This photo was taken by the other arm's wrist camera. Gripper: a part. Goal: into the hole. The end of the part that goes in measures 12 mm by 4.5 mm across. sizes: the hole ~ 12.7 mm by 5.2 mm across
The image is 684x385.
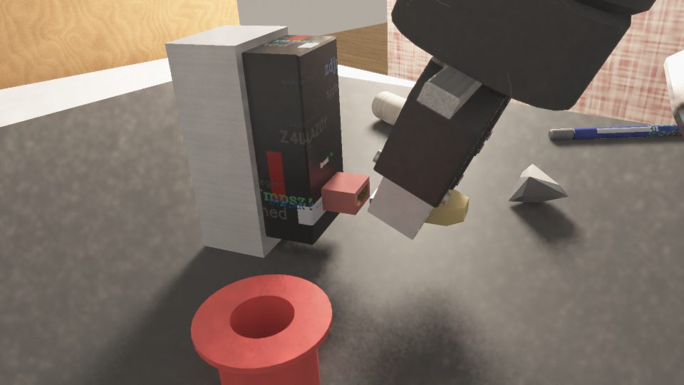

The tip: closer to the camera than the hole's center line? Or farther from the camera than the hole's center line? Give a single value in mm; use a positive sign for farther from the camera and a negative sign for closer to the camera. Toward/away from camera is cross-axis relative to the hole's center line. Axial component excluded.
+0.3
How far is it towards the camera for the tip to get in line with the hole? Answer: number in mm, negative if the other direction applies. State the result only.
+0.3
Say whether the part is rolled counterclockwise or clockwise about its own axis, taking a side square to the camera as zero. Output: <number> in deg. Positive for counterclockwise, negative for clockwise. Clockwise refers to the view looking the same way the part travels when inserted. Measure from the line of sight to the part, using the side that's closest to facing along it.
+29
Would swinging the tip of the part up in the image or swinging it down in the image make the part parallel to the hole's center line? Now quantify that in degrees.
0°
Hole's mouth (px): (362, 195)
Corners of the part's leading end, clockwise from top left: (378, 185), (378, 194), (369, 207), (369, 197)
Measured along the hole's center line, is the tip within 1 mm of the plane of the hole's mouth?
No
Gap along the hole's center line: 5.0 mm
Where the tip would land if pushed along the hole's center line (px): (362, 194)
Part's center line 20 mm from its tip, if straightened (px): (420, 203)
